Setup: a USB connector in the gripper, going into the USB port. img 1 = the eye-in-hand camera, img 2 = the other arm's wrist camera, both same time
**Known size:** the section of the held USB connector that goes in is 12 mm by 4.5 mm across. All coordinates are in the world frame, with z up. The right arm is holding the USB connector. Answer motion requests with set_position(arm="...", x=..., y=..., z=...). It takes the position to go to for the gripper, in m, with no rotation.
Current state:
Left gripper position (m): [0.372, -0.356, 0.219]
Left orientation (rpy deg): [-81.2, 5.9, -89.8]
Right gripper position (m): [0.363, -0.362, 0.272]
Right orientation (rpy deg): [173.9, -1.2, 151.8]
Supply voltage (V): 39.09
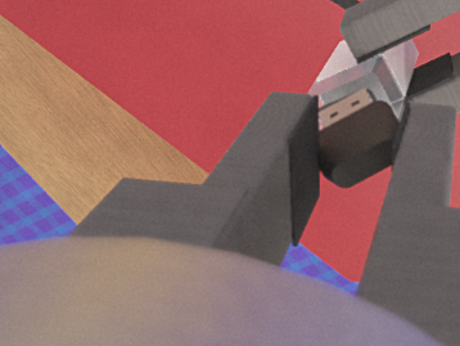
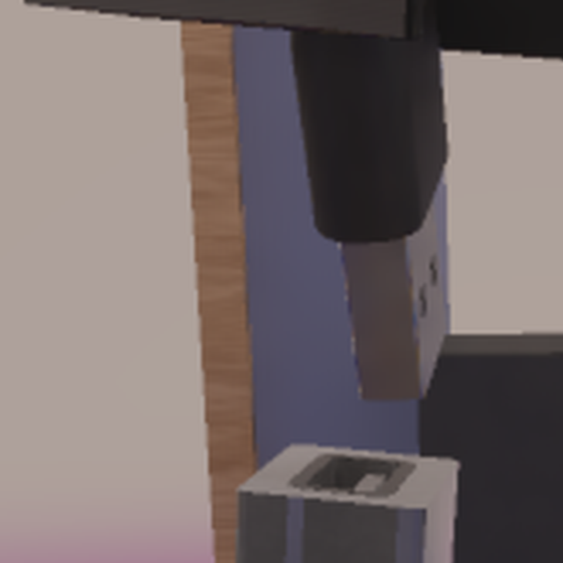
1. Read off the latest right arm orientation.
[173.9, -1.2, 151.8]
